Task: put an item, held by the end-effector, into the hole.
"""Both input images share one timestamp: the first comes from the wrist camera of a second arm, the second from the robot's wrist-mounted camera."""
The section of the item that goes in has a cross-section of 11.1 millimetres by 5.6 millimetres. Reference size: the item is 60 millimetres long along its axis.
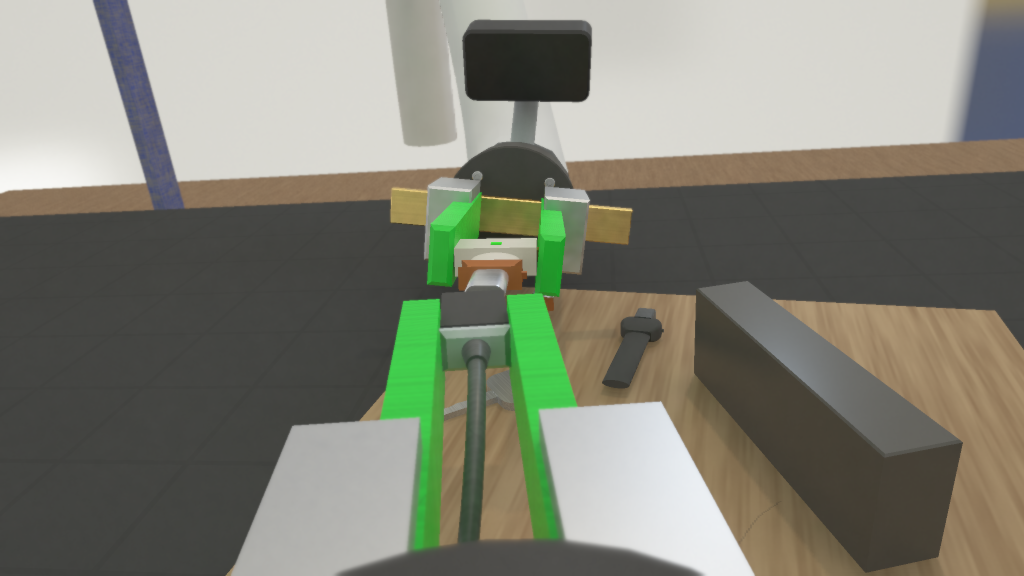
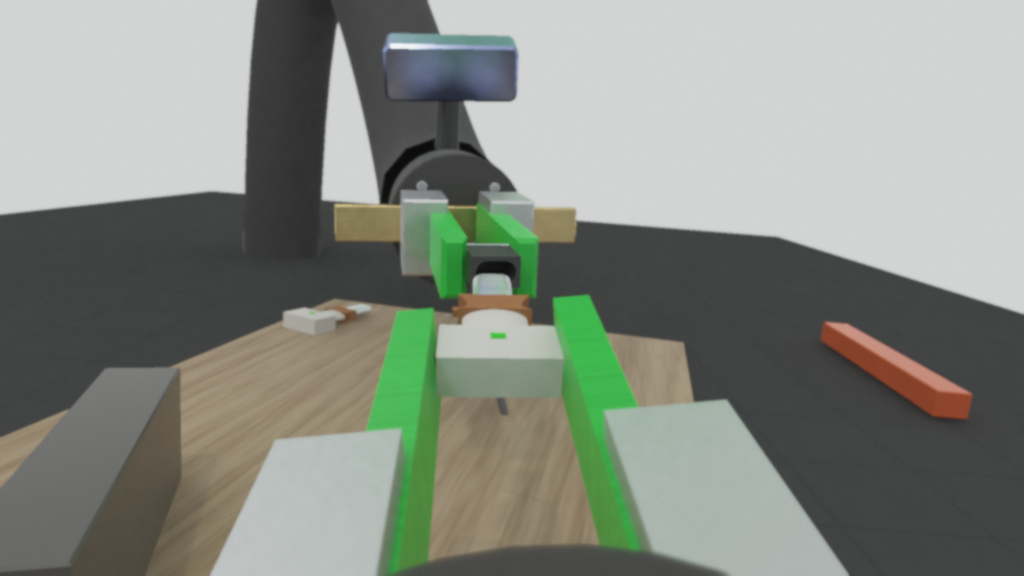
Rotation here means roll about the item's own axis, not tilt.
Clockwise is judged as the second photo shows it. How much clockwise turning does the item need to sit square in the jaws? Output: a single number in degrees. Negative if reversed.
-6.2

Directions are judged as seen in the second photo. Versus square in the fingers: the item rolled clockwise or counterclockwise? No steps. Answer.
Clockwise

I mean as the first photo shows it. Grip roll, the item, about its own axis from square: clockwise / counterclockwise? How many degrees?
Counterclockwise, 6.2 deg
